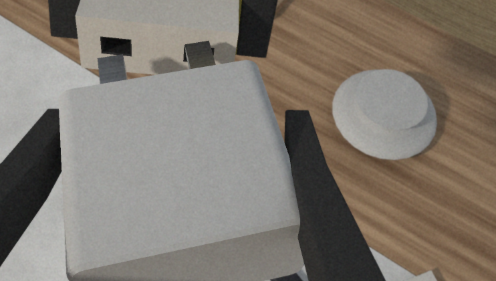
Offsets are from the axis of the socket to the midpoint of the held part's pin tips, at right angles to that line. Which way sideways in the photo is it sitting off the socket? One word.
left
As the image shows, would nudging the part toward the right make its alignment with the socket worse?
No
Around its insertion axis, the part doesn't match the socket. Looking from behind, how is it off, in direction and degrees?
Counter-clockwise by 8.0°
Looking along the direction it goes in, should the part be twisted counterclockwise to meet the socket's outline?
No.
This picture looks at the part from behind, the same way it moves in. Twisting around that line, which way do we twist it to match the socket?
Clockwise.
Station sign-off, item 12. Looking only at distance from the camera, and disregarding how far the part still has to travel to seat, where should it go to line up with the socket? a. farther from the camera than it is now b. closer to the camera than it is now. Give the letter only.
a
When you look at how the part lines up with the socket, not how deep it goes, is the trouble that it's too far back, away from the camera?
No
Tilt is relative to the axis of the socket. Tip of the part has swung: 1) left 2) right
1
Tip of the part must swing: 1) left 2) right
2
